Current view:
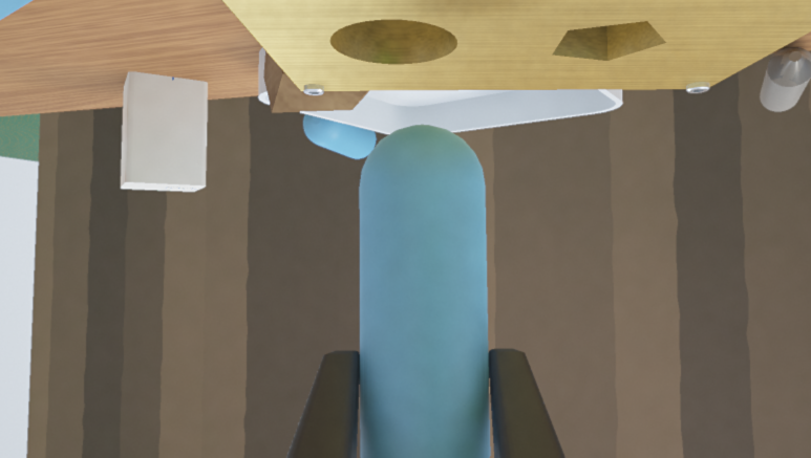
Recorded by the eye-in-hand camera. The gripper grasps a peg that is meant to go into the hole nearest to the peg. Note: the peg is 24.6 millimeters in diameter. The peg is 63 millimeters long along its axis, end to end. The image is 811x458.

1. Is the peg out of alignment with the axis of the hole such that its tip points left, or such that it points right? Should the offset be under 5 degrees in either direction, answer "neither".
neither
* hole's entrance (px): (394,44)
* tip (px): (421,127)
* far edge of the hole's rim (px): (395,64)
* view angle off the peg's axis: 78 degrees
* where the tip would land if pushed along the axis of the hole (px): (421,44)
